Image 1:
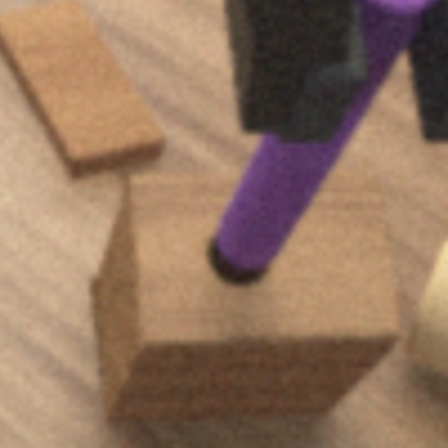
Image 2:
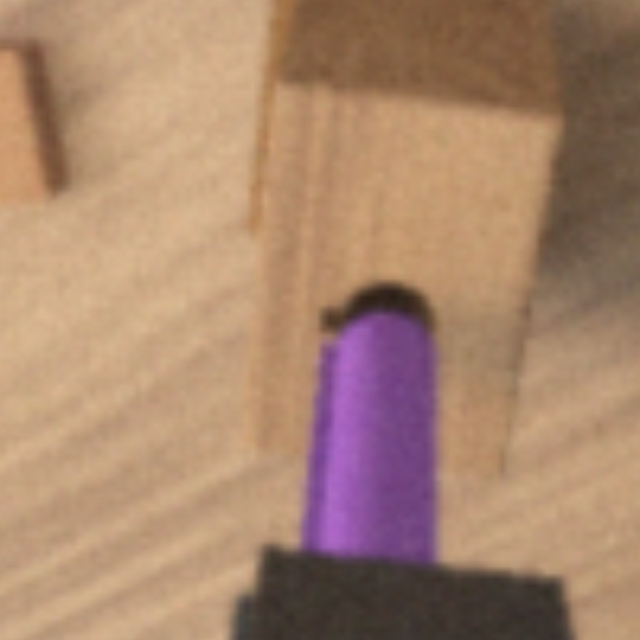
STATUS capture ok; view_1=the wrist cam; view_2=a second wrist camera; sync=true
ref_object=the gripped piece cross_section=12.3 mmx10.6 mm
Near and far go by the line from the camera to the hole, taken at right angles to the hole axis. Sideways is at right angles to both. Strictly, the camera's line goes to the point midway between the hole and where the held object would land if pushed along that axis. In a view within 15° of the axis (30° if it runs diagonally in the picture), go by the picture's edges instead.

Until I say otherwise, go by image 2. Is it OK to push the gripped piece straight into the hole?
Yes. It's lined up and straight, so push it straight in.

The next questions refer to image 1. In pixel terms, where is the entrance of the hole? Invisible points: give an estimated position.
[240, 254]

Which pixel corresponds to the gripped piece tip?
[249, 238]

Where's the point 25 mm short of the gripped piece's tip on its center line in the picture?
[286, 171]

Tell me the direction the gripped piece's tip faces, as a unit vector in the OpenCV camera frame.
[-0.01, 0.39, 0.92]

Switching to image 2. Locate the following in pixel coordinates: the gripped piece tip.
[387, 358]

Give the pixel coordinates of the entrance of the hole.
[388, 328]

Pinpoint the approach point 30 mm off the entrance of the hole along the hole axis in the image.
[381, 472]

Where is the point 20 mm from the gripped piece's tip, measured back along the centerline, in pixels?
[382, 454]

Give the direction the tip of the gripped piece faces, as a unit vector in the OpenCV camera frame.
[-0.08, -0.46, 0.88]

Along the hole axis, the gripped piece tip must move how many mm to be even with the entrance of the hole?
6.9 mm

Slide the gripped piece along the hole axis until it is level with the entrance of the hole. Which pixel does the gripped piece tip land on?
[388, 328]

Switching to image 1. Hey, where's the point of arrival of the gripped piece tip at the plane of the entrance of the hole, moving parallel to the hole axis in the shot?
[240, 254]

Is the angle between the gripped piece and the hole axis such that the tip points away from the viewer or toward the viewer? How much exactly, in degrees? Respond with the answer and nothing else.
0 degrees

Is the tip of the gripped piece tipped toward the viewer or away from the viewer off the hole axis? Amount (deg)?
0 degrees
